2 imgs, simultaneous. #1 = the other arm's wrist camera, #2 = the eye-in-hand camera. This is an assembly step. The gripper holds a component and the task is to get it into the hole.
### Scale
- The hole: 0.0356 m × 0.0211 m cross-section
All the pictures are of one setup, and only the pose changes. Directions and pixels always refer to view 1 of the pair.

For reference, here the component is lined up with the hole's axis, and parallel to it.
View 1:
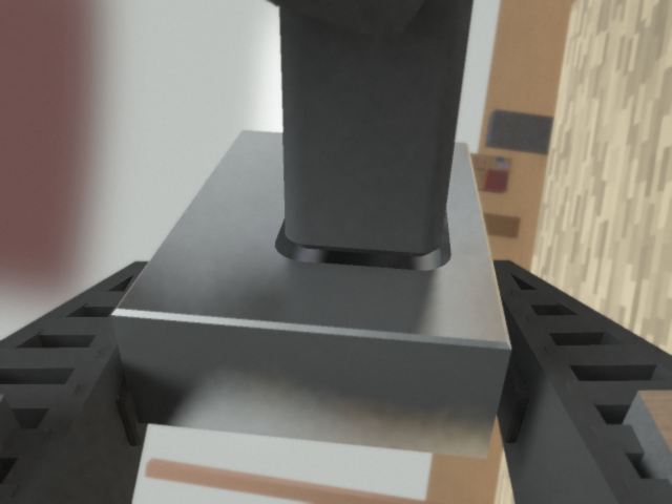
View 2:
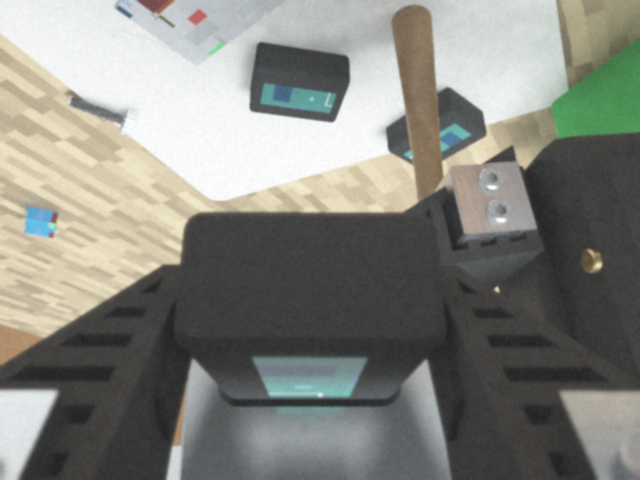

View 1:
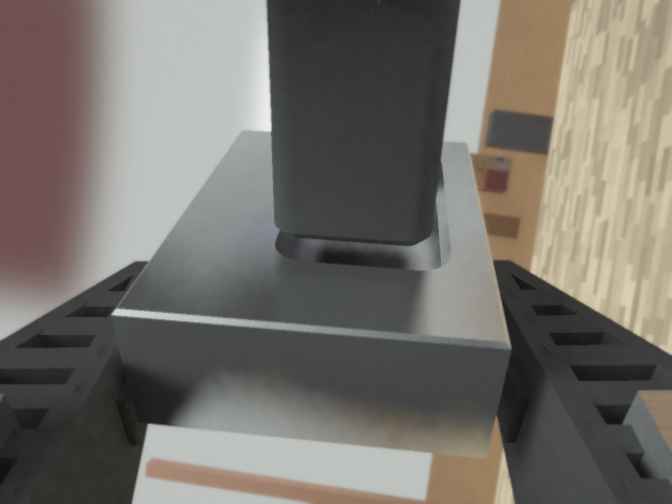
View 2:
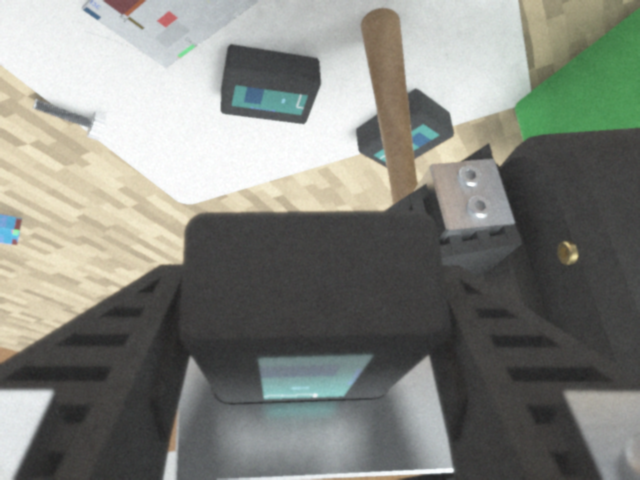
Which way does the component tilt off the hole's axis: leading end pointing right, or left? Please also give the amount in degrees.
0°

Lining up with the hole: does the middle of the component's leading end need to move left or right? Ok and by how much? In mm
1 mm right

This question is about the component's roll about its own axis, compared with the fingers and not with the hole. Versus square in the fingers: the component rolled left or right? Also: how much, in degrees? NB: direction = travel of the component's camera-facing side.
2° right

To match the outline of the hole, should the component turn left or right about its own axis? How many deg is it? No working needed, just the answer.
0°

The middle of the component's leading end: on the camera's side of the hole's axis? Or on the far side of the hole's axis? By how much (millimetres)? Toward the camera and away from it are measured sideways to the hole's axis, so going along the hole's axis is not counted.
0 mm

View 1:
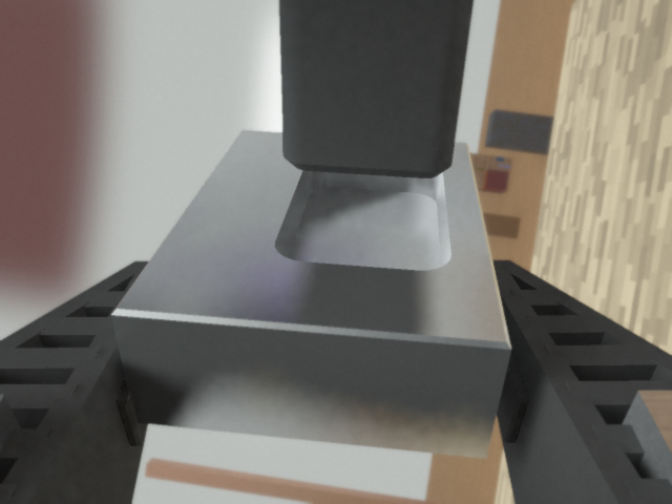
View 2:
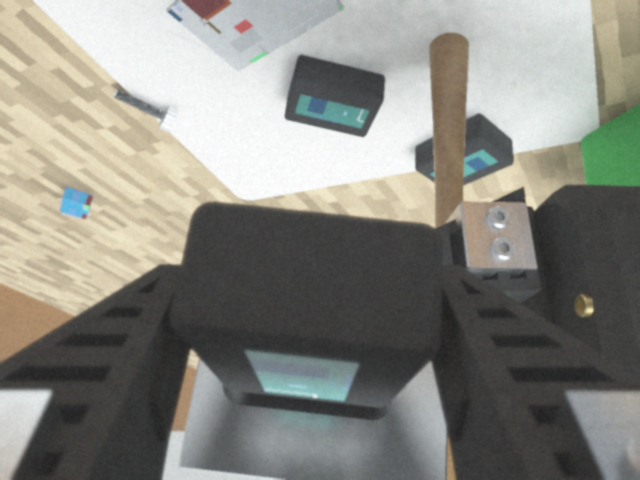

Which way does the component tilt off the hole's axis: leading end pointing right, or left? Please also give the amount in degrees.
0°

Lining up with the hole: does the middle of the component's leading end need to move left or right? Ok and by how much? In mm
0 mm

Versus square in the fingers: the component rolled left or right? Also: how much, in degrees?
6° left

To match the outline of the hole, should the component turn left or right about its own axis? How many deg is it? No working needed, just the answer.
0°

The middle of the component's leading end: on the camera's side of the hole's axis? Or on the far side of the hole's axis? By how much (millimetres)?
0 mm

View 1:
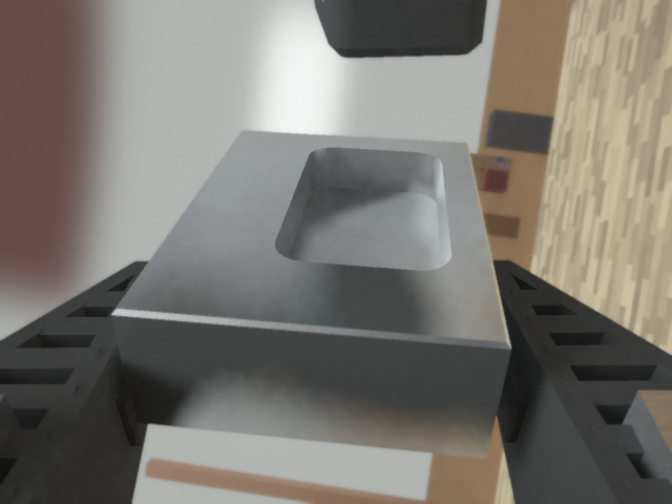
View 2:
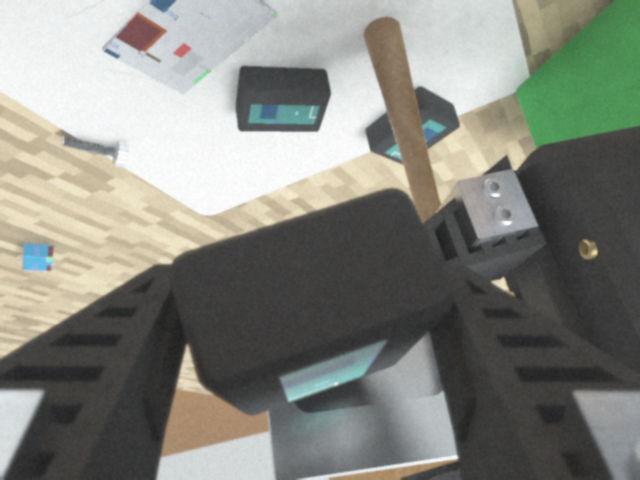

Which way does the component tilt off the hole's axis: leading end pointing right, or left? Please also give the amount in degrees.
1° right

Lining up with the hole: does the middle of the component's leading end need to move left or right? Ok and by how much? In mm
1 mm left

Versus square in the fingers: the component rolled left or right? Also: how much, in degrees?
19° right

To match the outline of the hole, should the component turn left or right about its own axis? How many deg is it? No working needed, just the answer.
11° left

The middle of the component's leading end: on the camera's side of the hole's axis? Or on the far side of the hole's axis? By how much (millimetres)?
13 mm to the far side
